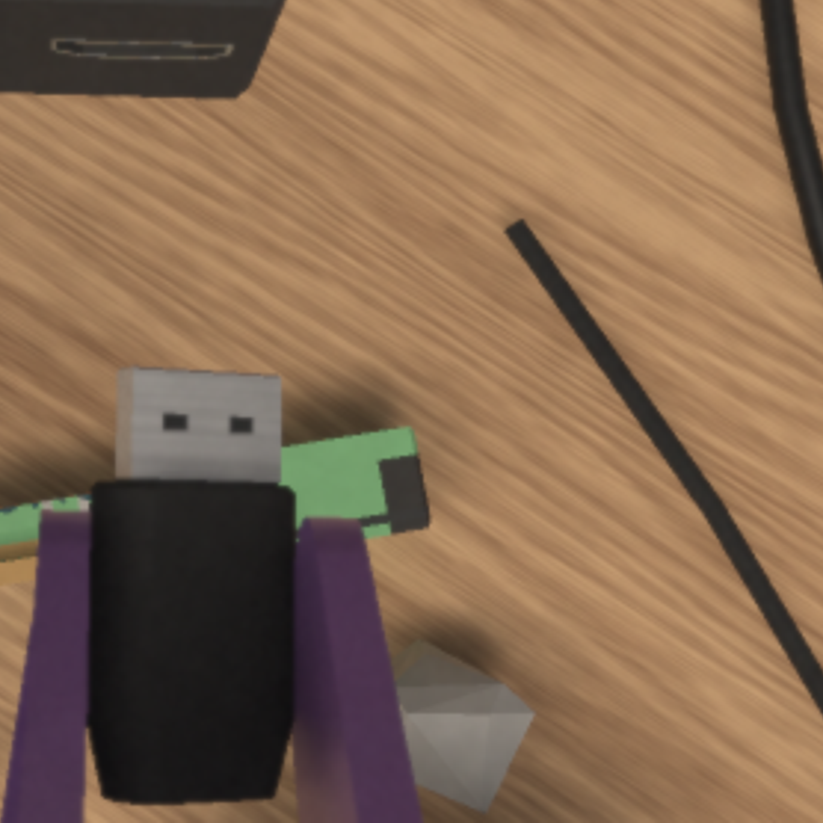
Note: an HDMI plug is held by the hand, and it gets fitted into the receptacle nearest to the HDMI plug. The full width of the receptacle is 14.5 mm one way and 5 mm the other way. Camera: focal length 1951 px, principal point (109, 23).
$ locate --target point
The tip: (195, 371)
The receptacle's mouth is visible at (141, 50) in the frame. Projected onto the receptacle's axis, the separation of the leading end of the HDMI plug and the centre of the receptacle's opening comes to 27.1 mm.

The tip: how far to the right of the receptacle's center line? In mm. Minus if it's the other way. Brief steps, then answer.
Tip at (195, 371), receptacle at (141, 50)
Gap along the axis ≈ 27.1 mm
Pushed straight in, it lands at (199, 51)
Its miss has a component of 58.6 px to the right
Scale that way ≈ 11.64 px/mm
Offset = 58.6 / 11.64 = 5.0 mm
=> +5.0
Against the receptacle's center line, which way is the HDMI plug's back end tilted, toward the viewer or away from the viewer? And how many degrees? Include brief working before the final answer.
Tip at (195, 371)
30 mm back along its center line: (189, 756)
If it were straight, that would be at (189, 756)
The difference has a component of 0.0 px toward the viewer
At about 1.62 px/mm, that's 0.0 / 1.62 = 0.0 mm
Its back end leans asin(0.0 / 30) = 0° that way
=> 0°
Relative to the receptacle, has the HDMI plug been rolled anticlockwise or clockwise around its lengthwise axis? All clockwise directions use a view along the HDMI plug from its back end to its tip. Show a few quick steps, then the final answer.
Across its tip, its midline runs from (120, 367) to (267, 375)
Matched to the receptacle, that would run from (110, 369) to (279, 373)
So it's rolled about 27° clockwise
=> clockwise
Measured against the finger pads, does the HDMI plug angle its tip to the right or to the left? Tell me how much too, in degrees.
0°
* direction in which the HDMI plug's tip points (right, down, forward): [0.02, -0.97, 0.24]
